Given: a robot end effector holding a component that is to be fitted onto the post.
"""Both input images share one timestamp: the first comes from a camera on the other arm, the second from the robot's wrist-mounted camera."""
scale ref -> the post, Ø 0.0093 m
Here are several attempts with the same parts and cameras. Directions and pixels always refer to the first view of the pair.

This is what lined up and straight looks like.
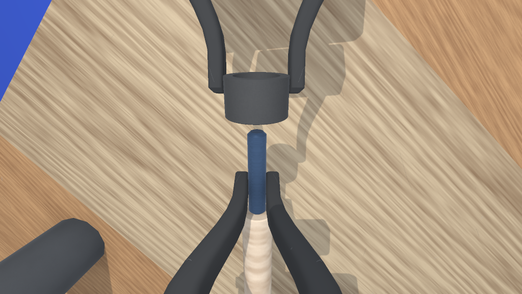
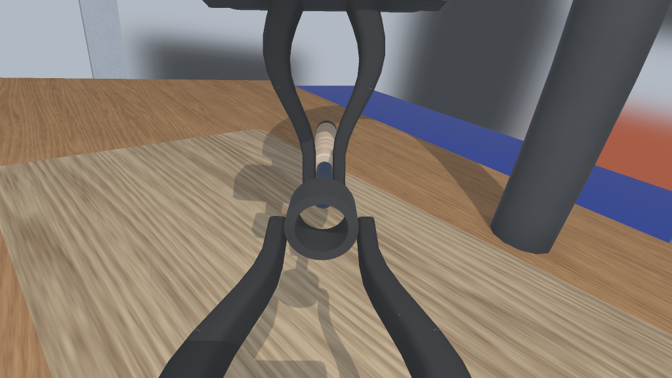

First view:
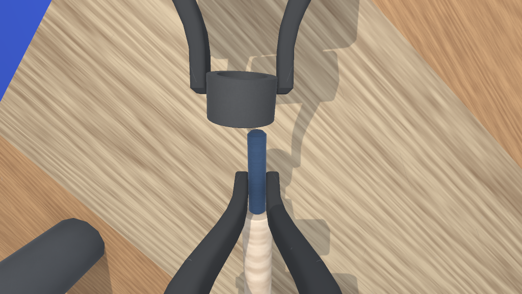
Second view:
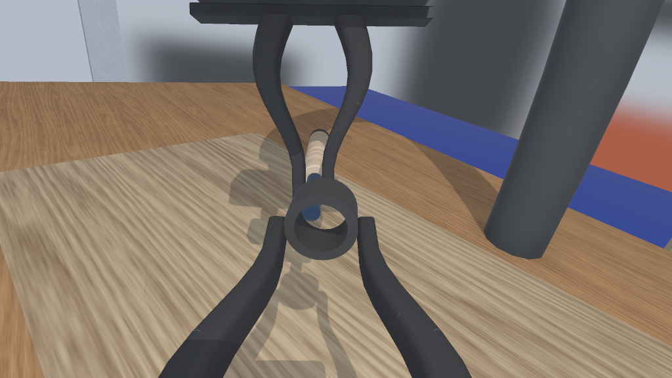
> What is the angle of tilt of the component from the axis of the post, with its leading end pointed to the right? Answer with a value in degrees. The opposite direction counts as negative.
-4
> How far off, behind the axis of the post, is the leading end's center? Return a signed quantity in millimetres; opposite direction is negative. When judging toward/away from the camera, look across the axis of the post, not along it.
-6.9
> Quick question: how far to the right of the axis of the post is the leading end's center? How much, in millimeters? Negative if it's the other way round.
-7.1

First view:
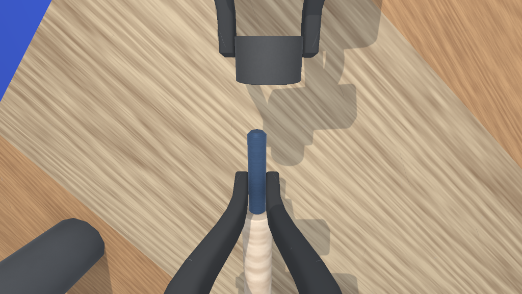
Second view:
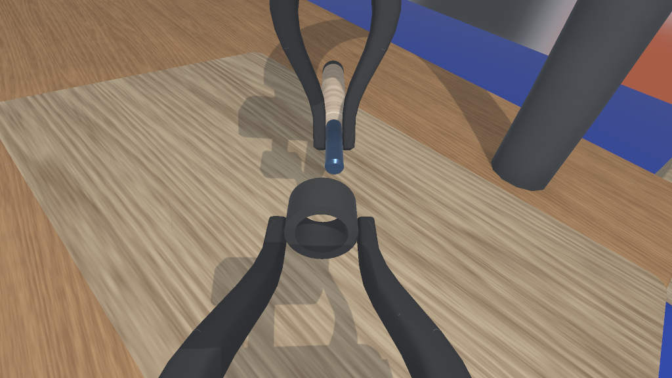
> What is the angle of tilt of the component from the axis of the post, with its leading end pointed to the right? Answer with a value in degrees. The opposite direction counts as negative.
0
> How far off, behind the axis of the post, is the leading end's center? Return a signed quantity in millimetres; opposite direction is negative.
3.0
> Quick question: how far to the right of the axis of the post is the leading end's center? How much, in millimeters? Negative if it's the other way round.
5.3

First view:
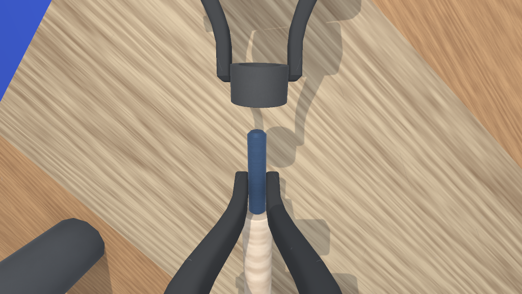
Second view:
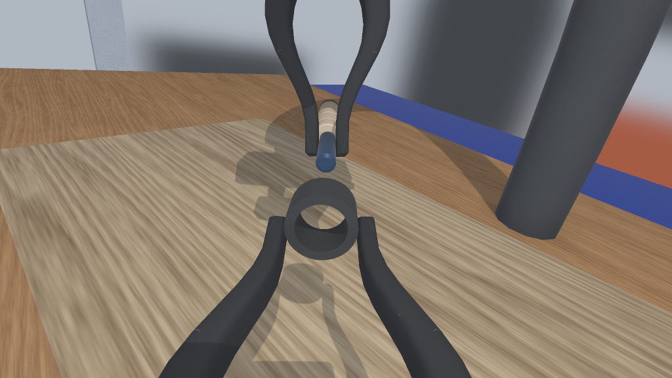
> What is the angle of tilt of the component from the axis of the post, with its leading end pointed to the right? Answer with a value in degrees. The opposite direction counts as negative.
-1
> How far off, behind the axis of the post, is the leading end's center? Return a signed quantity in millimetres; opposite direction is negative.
16.8
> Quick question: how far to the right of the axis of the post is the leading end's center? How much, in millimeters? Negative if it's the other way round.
1.2

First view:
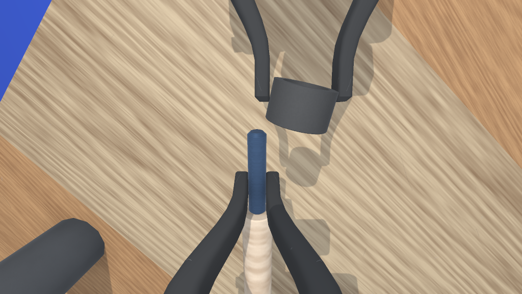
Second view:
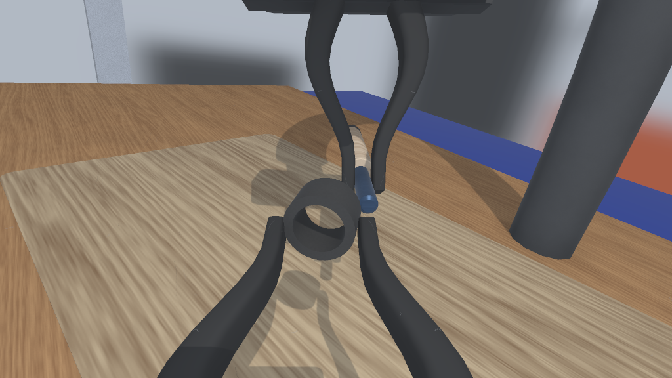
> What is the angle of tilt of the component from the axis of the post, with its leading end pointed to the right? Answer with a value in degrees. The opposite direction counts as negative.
-12
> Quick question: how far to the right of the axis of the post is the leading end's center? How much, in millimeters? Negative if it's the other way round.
18.3
